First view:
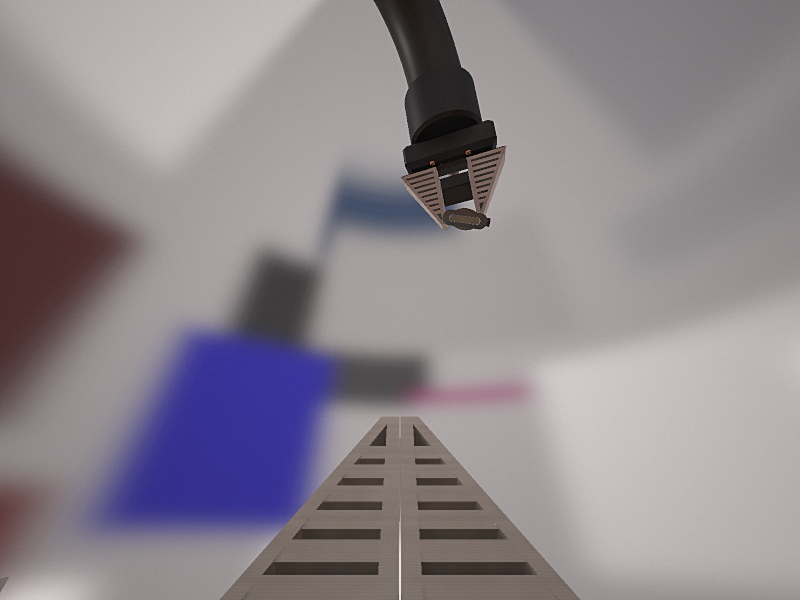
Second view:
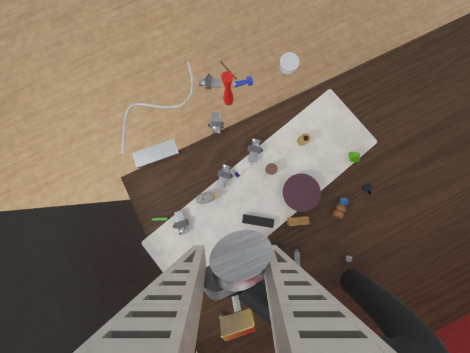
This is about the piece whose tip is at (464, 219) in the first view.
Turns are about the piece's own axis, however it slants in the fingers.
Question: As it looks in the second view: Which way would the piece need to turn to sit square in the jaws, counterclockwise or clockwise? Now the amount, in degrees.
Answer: clockwise, 21°
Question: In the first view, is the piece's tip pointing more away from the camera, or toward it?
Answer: toward
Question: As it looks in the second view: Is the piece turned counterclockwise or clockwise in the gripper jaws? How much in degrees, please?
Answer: counterclockwise, 21°
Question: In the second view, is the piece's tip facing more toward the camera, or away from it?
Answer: away
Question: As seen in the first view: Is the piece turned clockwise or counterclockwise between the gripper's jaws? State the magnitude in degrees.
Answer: clockwise, 21°
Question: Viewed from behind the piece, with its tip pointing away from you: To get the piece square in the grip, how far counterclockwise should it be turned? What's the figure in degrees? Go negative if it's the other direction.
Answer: -21
